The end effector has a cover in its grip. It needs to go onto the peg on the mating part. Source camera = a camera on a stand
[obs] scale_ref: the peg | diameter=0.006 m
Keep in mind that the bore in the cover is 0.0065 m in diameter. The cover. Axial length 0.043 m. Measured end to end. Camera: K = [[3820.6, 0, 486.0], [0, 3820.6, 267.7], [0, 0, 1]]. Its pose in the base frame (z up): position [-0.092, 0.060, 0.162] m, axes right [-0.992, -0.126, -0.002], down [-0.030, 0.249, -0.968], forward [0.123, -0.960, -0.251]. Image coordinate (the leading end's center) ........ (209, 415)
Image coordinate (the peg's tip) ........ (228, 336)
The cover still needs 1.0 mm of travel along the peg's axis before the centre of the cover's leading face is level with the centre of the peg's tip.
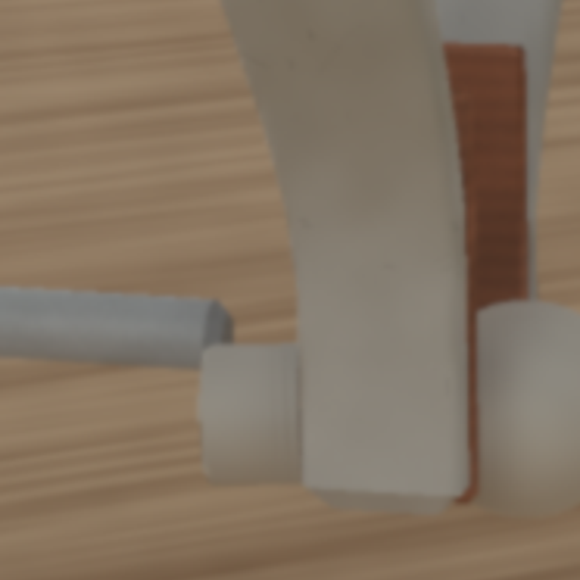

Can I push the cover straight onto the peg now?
Not yet. Swing the cover's back end 5 degrees toward the bottom of the picture and 8 degrees toward the viewer, pivoting on its leading end. Move the cover 7 mm toward the top of the picture and 7 mm away from the viewer. Then slide it straight on.

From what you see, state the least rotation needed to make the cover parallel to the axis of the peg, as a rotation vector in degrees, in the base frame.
[0, -2, -9]

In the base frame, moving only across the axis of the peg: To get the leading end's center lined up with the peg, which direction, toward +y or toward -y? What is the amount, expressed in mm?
-y, 9 mm

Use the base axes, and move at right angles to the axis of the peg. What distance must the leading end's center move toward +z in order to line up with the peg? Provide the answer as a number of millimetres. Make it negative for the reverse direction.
+4

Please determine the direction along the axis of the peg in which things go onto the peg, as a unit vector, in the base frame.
[0.99, -0.10, 0.00]
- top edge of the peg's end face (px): (229, 314)
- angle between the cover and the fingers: 88 degrees
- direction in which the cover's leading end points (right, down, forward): [-1.00, 0.02, 0.08]
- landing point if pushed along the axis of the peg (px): (197, 415)
